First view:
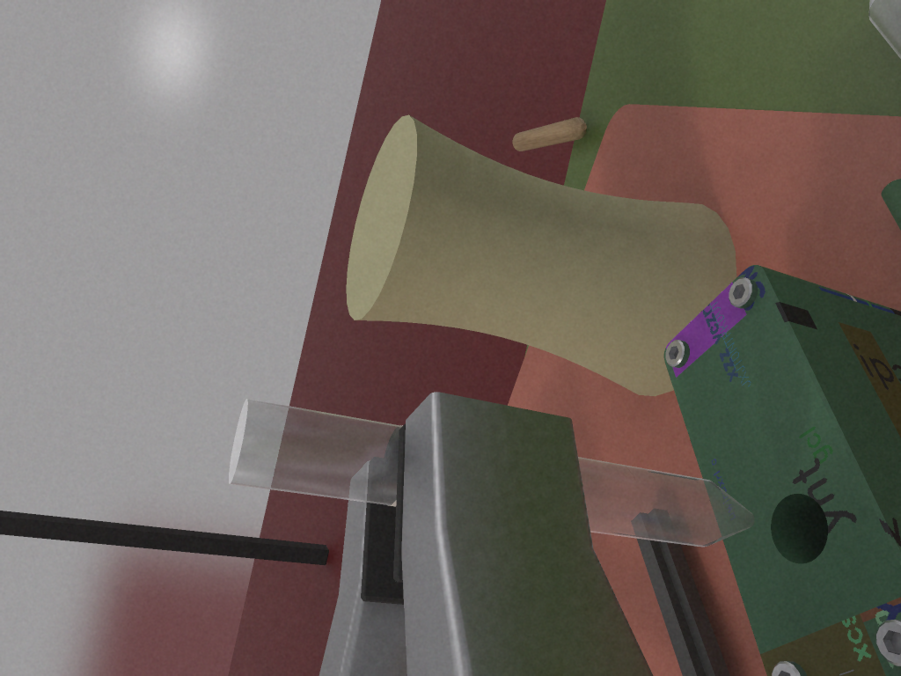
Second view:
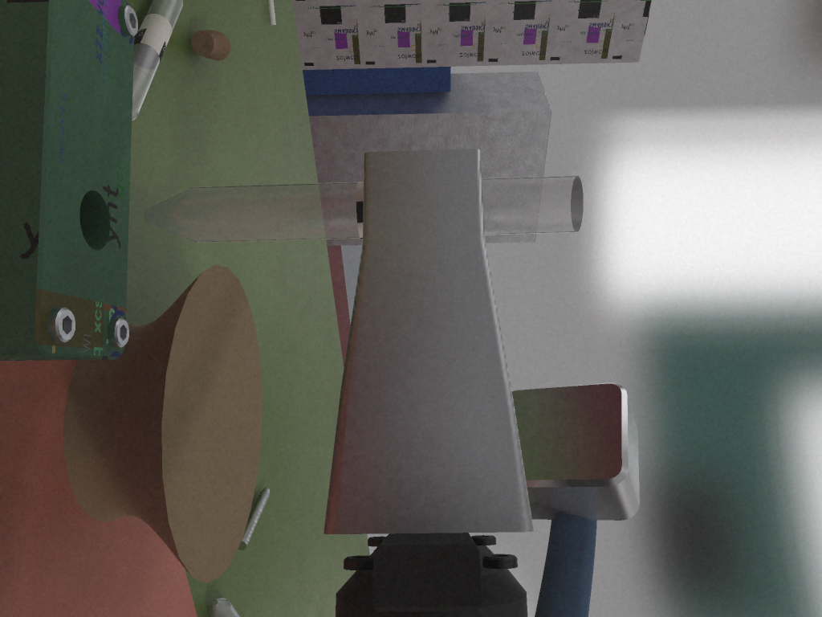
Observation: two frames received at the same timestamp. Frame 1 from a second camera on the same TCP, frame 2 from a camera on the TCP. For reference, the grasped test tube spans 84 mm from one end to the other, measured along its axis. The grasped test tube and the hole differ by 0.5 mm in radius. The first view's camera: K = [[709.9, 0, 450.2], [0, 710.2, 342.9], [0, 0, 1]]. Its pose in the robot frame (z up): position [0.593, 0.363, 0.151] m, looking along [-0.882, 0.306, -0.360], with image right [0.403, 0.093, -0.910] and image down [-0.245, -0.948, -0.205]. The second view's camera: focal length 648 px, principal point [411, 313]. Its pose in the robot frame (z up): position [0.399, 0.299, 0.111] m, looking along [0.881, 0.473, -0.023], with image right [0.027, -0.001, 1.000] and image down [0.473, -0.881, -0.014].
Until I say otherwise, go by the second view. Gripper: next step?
Shift the grasped test tube 0.6 mm down in the image. Then slide it straight in.
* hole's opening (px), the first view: [798, 528]
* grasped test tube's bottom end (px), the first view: [748, 519]
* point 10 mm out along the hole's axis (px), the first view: [754, 521]
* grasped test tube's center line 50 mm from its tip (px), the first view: [479, 478]
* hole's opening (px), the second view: [95, 220]
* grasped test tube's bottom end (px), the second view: [147, 216]
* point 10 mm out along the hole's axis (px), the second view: [145, 219]
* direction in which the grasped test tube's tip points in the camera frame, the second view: [-1.00, 0.02, 0.03]
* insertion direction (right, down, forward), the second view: [-1.00, 0.01, 0.02]
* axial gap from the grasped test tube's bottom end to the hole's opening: 10.6 mm
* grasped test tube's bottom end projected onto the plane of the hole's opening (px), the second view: [94, 217]
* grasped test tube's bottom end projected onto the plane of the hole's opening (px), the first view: [794, 526]
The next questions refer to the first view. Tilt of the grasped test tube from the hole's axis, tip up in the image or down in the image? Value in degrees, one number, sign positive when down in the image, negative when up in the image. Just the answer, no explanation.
0
